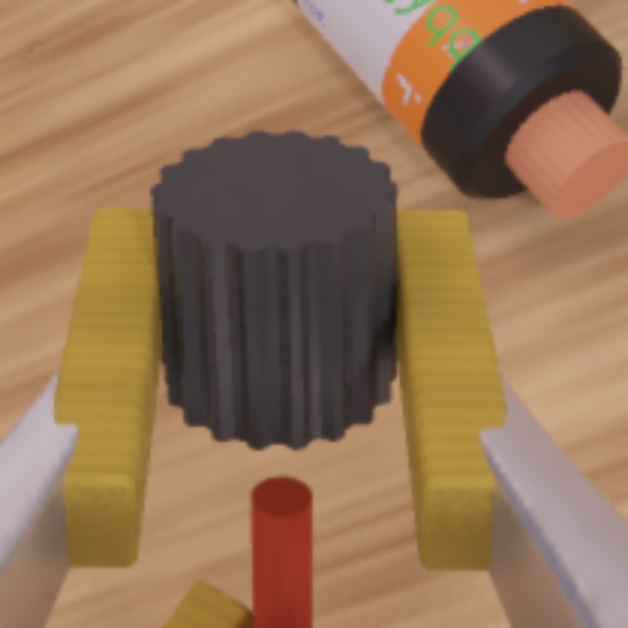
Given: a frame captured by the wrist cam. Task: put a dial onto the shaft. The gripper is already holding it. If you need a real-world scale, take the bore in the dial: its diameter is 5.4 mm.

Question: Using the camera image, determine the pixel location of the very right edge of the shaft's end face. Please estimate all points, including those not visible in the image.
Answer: (312, 495)

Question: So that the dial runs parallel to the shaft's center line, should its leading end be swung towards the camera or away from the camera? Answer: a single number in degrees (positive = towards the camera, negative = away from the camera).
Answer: 1

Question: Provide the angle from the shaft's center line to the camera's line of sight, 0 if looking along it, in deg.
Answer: 51°

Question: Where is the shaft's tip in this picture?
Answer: (281, 496)

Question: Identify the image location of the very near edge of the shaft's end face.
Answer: (281, 516)

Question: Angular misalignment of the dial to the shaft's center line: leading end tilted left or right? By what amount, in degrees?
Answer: right, 1°

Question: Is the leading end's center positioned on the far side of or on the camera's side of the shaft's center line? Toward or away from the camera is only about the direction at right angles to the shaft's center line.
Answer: far side

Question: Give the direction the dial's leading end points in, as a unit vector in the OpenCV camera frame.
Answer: [0.03, 0.89, 0.45]

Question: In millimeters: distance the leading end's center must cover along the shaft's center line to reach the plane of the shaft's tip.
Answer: 11 mm

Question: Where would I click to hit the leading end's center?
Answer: (280, 377)

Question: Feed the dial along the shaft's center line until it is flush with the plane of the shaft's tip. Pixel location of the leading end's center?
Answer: (281, 486)

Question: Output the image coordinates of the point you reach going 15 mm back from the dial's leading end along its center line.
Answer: (274, 216)
